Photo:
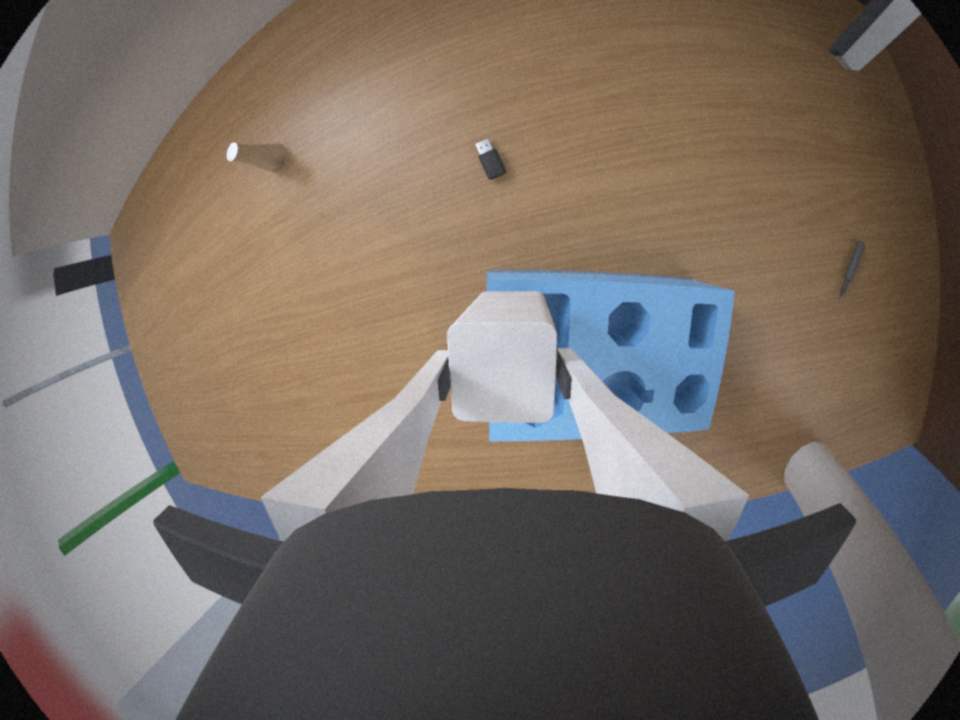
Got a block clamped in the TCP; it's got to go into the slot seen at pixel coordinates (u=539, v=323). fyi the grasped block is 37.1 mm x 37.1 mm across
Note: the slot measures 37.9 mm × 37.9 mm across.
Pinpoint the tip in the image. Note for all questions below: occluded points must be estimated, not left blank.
[511, 323]
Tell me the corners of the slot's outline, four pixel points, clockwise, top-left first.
[509, 293], [570, 293], [568, 352], [509, 353]
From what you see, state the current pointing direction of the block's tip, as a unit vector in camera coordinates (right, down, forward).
[0.13, -0.32, 0.94]
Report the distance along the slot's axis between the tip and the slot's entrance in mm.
Hard to tell from nearly end-on: probably 5 to 28 mm. A look from the side would settle it.
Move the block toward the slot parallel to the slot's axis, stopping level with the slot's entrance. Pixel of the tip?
[510, 318]
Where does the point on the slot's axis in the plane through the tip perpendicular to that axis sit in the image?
[542, 329]
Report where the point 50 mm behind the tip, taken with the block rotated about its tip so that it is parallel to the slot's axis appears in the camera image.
[518, 348]
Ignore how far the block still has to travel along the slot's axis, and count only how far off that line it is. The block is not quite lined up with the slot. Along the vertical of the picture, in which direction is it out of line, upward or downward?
Upward
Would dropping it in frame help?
Yes
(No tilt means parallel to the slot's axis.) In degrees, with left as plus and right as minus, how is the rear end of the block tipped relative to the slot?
+6°
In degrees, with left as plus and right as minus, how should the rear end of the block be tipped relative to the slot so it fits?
-6°
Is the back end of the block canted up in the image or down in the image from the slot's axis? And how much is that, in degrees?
0°
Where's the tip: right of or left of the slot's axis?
left
